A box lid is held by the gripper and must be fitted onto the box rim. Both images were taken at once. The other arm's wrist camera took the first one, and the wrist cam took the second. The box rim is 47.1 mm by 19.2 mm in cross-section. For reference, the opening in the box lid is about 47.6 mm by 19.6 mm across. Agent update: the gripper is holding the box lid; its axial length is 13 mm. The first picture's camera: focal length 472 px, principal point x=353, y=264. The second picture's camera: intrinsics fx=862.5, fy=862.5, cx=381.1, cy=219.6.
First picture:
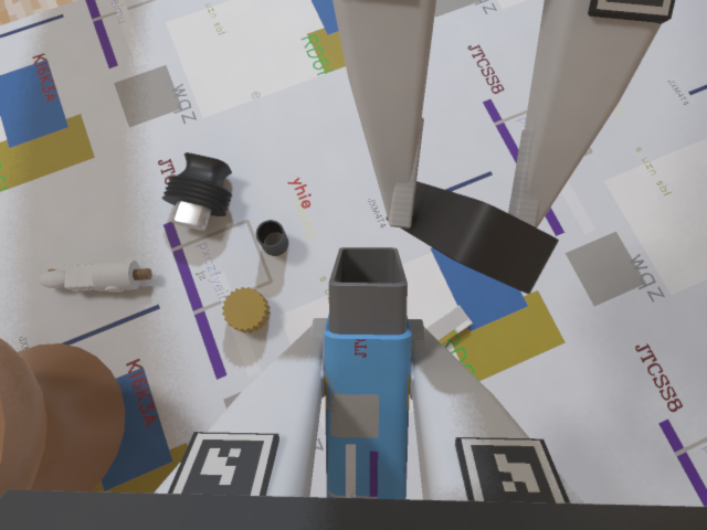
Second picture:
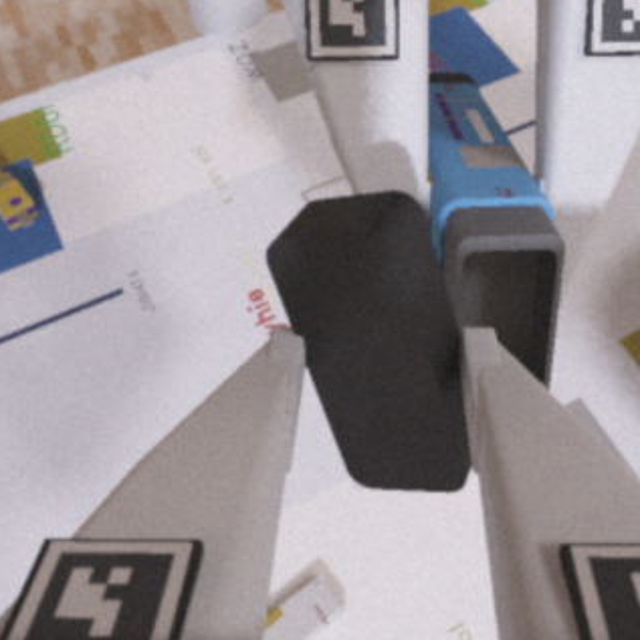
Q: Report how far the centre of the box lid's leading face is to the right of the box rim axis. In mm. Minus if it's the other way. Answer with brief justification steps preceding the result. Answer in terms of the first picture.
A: Leading end at x=447, y=251, box rim at x=368, y=263
Gap along the axis ≈ 5.8 mm
Pushed straight on, it lands at x=446, y=273
Its miss has a component of 77.9 px to the right
Scale that way ≈ 3.67 px/mm
Offset = 77.9 / 3.67 = 21.2 mm
Final answer: 21.2
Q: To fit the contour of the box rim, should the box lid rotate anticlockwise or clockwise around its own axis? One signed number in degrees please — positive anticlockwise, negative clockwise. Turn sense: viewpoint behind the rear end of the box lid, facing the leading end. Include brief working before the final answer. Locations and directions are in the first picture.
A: Across its leading end, its midline runs from x=411, y=235 to x=480, y=266
Matched to the box rim, that would run from x=408, y=233 to x=484, y=269
So it's rolled about 17° anticlockwise
Final answer: -17
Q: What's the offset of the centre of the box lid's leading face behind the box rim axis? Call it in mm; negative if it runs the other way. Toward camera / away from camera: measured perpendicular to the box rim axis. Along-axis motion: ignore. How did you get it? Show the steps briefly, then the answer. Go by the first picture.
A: The first picture: leading end at x=447, y=251, box rim at x=368, y=263
The second picture: leading end at x=396, y=324, box rim at x=503, y=349
Let g be the gap along the axis, d the offset away from the first picture's camera, and s the offset to the right in the first picture
s ≈ 21.2 mm
In the first picture it looks 3.3 mm out along the axis: 0.97 g + 0.23 d - 0.02 s = 3.3
In the second picture it looks -10.1 mm out along the axis: 0.6 g + 0.72 d - 0.34 s = -10.1
Solving: g = 6.0 mm, d = -9.0 mm
Final answer: -9.0
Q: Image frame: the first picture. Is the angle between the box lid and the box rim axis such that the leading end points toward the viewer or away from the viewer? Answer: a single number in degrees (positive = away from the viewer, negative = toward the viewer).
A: -7
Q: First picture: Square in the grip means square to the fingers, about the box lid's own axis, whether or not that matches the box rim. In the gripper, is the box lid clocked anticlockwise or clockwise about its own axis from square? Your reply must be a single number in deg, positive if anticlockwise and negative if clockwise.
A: 18
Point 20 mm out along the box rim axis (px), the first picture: x=368, y=192
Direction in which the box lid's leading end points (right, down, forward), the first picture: [-0.42, 0.89, 0.15]
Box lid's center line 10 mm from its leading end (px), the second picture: x=376, y=359
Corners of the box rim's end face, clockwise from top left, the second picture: x=457, y=237, x=567, y=233, x=543, y=447, x=446, y=452
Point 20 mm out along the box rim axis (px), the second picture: x=529, y=419
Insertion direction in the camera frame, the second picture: [-0.09, -0.44, 0.90]
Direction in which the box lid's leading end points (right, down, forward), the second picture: [0.34, -0.47, 0.81]
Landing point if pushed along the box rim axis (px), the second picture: x=393, y=306
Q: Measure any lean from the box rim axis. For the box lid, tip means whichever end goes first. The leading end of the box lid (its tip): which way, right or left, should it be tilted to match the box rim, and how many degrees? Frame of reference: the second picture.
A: Left, 25°
